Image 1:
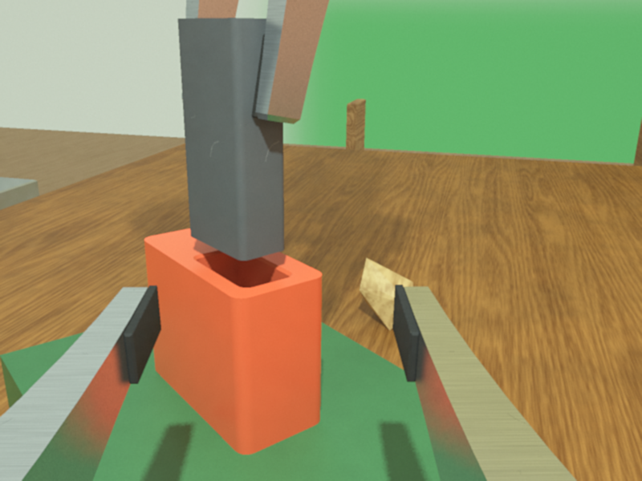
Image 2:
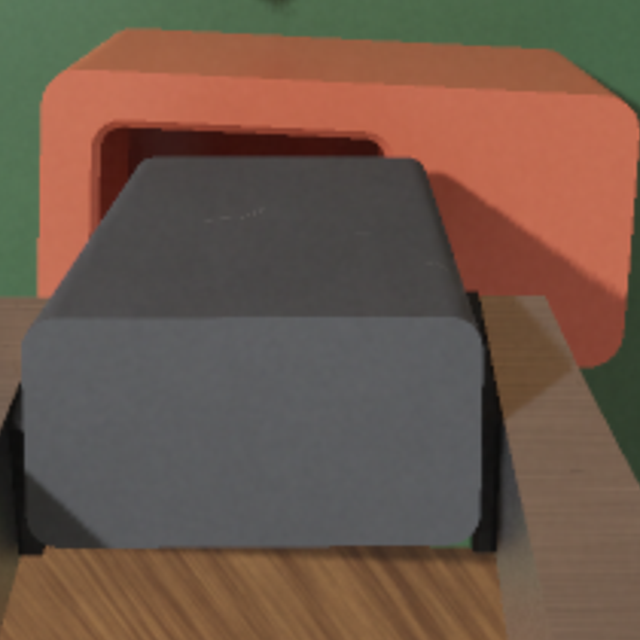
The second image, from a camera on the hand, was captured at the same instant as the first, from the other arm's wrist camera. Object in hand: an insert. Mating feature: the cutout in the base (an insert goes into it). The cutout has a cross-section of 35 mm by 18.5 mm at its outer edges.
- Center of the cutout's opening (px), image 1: x=241, y=265
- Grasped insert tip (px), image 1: x=236, y=242
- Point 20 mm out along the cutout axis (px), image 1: x=239, y=209
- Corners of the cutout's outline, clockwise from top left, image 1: x=193, y=256, x=238, y=246, x=292, y=274, x=244, y=288
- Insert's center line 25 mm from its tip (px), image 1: x=233, y=171
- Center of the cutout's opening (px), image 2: x=241, y=208
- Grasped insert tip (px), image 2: x=281, y=232
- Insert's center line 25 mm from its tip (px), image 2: x=274, y=282
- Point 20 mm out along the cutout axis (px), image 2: x=231, y=243
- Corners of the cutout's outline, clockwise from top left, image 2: x=99, y=127, x=387, y=140, x=379, y=287, x=96, y=275
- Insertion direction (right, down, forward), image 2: [-0.03, -0.17, 0.98]
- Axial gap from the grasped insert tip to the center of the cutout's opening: 6.8 mm
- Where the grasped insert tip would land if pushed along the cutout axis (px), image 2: x=283, y=220
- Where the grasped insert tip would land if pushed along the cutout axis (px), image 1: x=236, y=260
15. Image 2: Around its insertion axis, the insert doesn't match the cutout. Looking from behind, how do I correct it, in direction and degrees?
Clockwise by 3°
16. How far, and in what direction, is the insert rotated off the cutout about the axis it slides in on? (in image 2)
3 degrees counterclockwise
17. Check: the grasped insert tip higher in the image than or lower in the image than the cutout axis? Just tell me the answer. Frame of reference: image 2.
Lower
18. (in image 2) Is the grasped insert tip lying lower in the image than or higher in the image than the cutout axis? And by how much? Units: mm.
Lower, 1.6 mm
